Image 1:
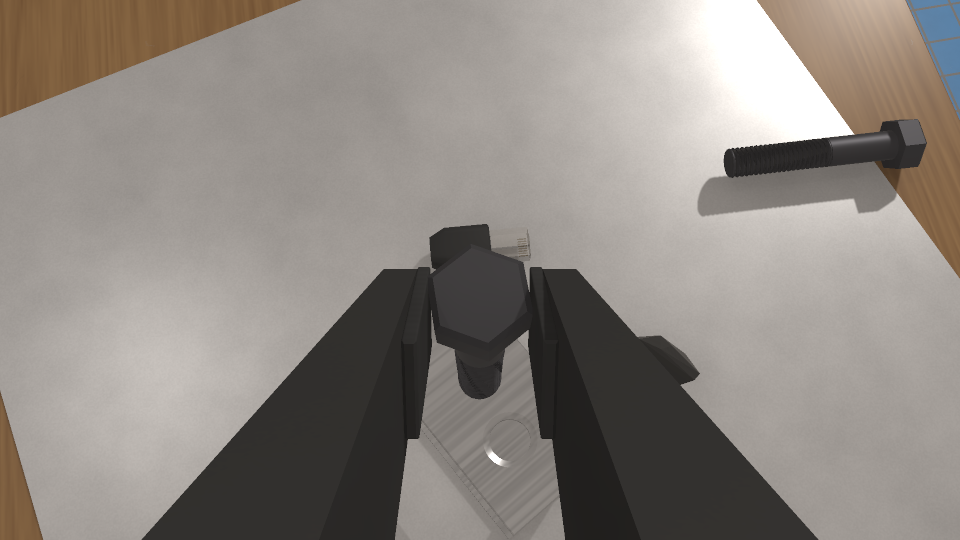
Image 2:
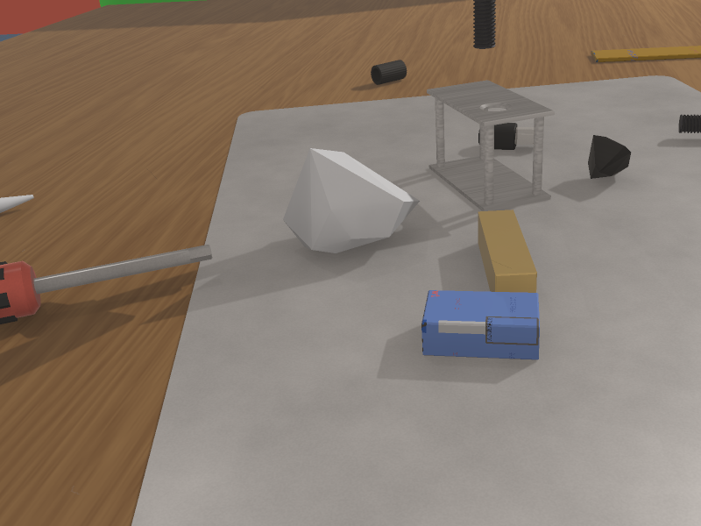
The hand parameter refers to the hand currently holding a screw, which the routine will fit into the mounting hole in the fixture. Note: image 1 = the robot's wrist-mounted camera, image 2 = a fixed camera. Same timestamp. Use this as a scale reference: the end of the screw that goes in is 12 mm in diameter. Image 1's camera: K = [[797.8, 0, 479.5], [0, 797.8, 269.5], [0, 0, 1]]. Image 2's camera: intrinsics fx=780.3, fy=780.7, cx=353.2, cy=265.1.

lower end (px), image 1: (479, 378)
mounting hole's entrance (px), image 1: (510, 439)
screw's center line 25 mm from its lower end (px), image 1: (479, 357)
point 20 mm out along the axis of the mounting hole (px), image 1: (512, 429)
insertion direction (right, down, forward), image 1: [0.00, 0.34, 0.94]
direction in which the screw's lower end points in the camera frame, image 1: [0.00, 0.34, 0.94]
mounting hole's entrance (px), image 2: (495, 106)
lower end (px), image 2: (484, 46)
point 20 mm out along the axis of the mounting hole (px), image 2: (495, 68)
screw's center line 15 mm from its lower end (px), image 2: (484, 17)
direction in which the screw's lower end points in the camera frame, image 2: [0.07, 0.89, 0.45]
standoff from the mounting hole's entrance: 28.5 mm
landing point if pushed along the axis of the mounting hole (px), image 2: (484, 99)
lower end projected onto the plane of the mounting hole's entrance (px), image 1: (479, 397)

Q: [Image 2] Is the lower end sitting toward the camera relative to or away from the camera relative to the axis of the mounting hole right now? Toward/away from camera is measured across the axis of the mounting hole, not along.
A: away

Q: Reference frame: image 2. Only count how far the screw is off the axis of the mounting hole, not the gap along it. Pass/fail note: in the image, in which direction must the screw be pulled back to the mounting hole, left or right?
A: Right

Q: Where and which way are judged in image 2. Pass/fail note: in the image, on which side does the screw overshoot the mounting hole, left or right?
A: Left

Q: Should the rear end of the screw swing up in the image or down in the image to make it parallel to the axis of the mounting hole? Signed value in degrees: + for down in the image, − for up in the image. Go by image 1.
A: 0.0
